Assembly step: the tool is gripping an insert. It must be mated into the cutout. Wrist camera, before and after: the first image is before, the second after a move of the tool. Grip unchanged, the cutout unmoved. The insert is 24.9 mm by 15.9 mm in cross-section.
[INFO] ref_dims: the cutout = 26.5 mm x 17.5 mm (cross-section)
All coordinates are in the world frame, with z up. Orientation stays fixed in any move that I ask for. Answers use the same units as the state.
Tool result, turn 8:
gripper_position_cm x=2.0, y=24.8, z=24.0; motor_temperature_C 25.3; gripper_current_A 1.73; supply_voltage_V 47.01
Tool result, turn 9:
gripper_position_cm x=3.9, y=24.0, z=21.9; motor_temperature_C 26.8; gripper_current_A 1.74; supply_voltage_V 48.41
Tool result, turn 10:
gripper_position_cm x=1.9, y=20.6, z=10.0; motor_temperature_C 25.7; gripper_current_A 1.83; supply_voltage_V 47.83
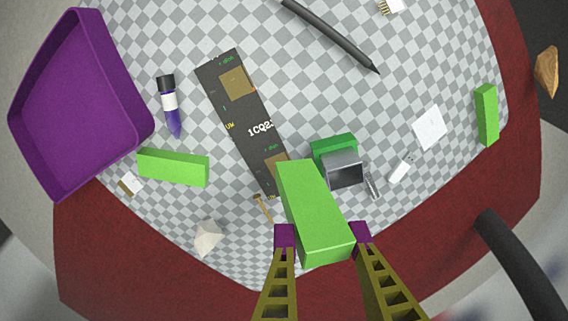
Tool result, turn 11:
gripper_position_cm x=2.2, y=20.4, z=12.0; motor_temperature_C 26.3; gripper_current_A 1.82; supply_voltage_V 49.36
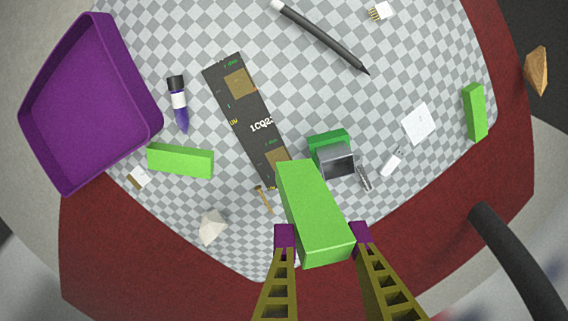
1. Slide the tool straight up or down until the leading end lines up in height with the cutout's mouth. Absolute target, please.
x=2.2, y=20.4, z=9.7
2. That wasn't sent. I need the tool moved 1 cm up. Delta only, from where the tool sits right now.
x=0.0, y=0.0, z=1.0
